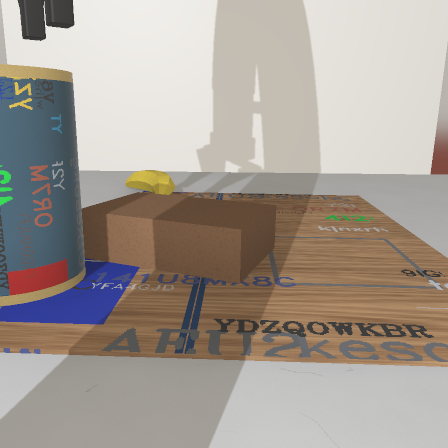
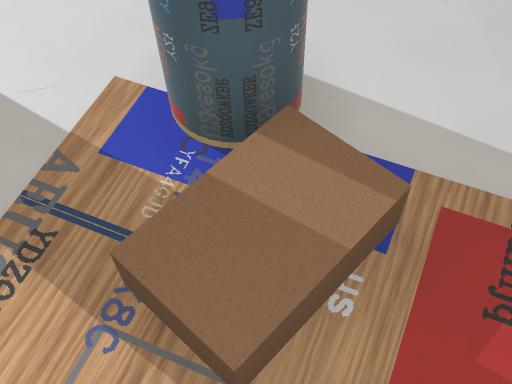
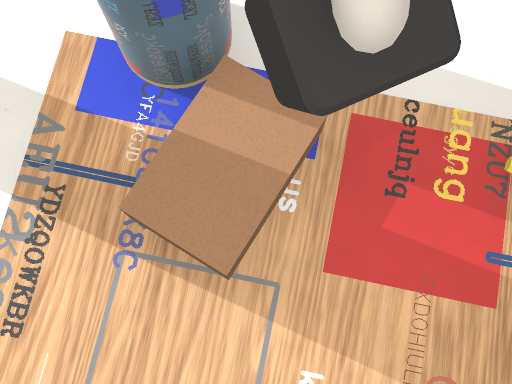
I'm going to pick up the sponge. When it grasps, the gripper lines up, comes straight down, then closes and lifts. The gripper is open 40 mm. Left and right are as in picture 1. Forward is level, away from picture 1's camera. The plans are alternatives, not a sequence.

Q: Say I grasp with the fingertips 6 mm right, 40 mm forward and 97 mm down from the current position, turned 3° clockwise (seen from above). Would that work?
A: No.

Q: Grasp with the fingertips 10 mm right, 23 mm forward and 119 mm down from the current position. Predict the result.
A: A finger hits the can on the way in.

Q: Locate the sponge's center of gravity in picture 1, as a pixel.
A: [180, 230]

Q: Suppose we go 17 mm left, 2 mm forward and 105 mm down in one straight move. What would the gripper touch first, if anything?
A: The can

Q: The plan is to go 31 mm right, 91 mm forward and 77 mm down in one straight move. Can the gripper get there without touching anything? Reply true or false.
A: true
